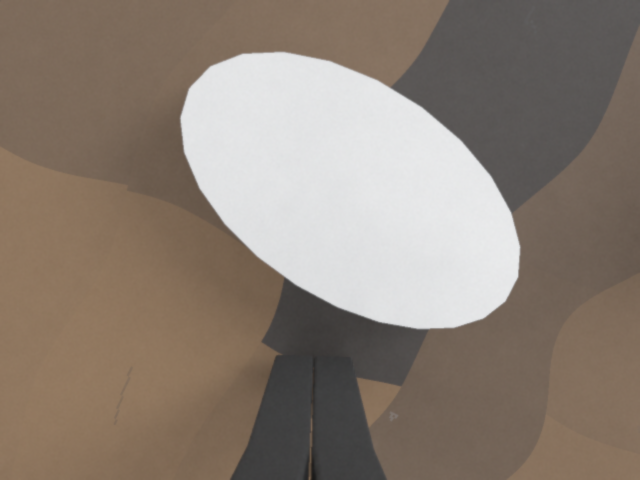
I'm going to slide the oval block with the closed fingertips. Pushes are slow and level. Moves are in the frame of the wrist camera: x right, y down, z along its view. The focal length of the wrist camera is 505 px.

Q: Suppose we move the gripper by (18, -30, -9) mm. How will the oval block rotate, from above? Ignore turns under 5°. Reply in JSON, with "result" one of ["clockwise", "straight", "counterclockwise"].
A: {"result": "counterclockwise"}

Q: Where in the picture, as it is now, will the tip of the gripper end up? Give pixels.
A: (397, 252)

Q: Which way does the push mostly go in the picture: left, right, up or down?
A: up

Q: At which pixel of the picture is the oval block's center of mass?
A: (354, 194)

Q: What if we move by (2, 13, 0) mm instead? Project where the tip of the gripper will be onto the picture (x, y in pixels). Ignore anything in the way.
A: (321, 444)

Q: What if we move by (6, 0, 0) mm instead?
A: (339, 386)
